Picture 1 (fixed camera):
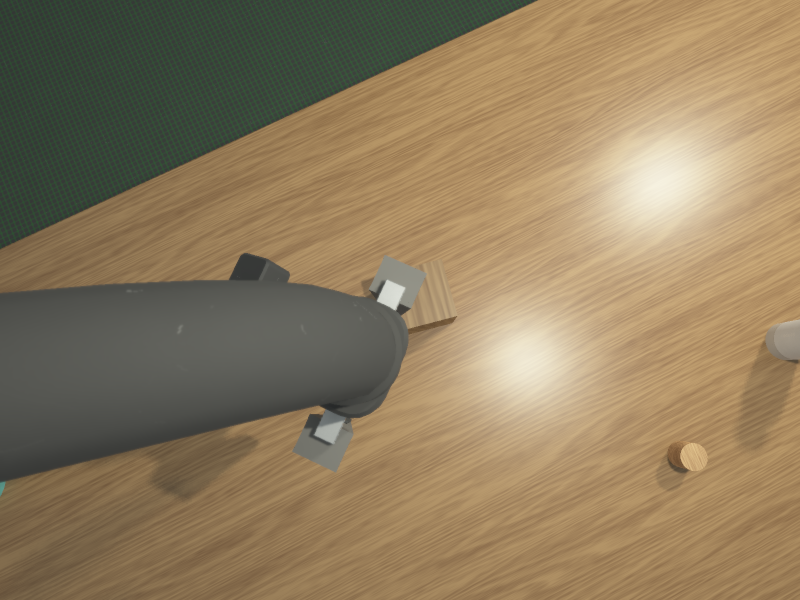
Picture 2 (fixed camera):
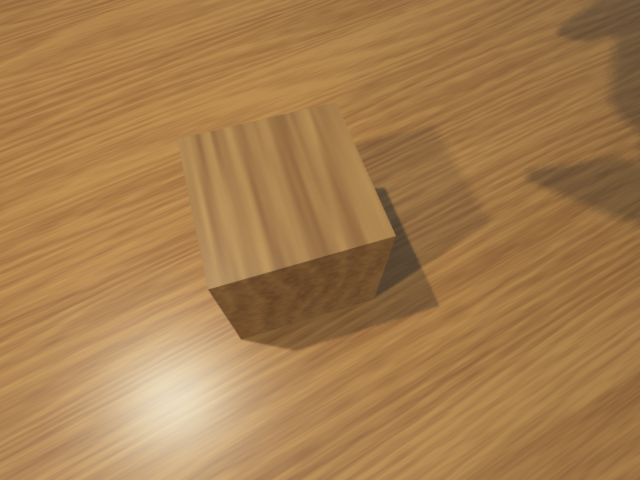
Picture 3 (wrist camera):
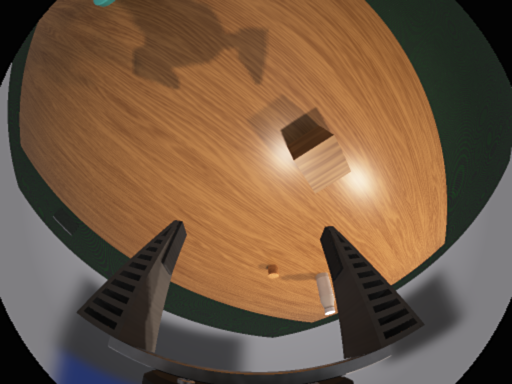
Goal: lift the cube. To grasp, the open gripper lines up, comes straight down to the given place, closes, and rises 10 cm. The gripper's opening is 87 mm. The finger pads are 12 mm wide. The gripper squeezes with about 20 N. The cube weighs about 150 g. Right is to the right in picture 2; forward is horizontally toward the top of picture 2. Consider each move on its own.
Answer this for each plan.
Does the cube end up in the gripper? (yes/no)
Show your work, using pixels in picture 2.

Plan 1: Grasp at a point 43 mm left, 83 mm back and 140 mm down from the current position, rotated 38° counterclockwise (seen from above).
Open fingertips: (257, 116) and (312, 308)
Their height above the table: 53 mm
Way in: clear.
The fingers overlap it by 10 mm from their tips.
Width at the pads: 62 mm
Once gripped, the pads press on it head-on.
Weight: about 150 g
Center of mass: (285, 227), 1 mm horizontally from the middle of where it's gripped
The pads can hold that.
Answer: yes

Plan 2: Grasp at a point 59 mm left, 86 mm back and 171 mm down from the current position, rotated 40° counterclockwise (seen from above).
Open fingertips: (227, 168) and (275, 340)
Their height above the table: 22 mm
Way in: clear.
The fingers overlap it by 41 mm from their tips.
Width at the pads: 62 mm
Once gripped, the pads press on it head-on.
Weight: about 150 g
Center of mass: (285, 227), 17 mm horizontally from the middle of where it's gripped
The pads can hold that.
Answer: yes

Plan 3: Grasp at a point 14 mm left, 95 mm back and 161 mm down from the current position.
Open fingertips: (314, 354) and (386, 172)
Their height above the table: 32 mm
Way in: clear.
The fingers overlap it by 31 mm from their tips.
They meet a corner or a slope.
That's too steep for friction to hold.
Answer: no

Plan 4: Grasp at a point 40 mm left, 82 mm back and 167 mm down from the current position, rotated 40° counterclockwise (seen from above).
Open fingertips: (266, 157) and (324, 328)
Their height above the table: 26 mm
Way in: clear.
The fingers overlap it by 37 mm from their tips.
Width at the pads: 62 mm
Once gripped, the pads press on it head-on.
Weight: about 150 g
Center of mass: (285, 227), 2 mm horizontally from the middle of where it's gripped
The pads can hold that.
Answer: yes

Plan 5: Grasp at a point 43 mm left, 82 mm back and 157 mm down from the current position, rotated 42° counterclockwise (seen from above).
Open fingertips: (256, 144) and (321, 319)
Their height above the table: 36 mm
Way in: clear.
The fingers overlap it by 27 mm from their tips.
Width at the pads: 63 mm
Once gripped, the pads press on it head-on.
Weight: about 150 g
Center of mass: (285, 227), 0 mm horizontally from the middle of where it's gripped
The pads can hold that.
Answer: yes

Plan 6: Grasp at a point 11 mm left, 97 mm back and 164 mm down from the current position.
Open fingertips: (323, 363) and (393, 181)
Their height above the table: 29 mm
Way in: clear.
The fingers overlap it by 34 mm from their tips.
They meet a corner or a slope.
That's too steep for friction to hold.
Answer: no

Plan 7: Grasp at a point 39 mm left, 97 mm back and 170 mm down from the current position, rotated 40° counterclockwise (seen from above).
Open fingertips: (268, 187) and (327, 369)
Their height above the table: 23 mm
Way in: a finger hits the cube at (241, 129).
Answer: no

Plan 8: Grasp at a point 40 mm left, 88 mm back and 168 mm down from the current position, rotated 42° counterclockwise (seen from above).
Open fingertips: (264, 168) and (329, 342)
Their height above the table: 25 mm
Way in: clear.
The fingers overlap it by 38 mm from their tips.
Width at the pads: 63 mm
Once gripped, the pads press on it head-on.
Weight: about 150 g
Center of mass: (285, 227), 1 mm horizontally from the middle of where it's gripped
The pads can hold that.
Answer: yes
